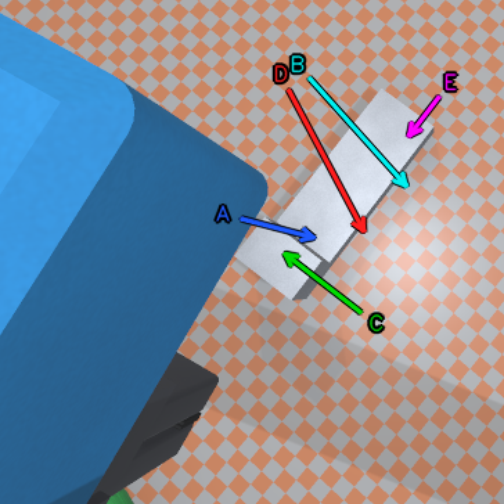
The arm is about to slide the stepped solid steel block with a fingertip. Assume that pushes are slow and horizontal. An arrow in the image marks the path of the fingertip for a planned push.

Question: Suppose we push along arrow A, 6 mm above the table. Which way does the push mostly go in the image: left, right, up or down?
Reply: right

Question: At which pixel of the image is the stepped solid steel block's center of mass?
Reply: [328, 209]

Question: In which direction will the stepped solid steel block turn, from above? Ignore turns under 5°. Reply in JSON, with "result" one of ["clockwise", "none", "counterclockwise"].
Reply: {"result": "counterclockwise"}
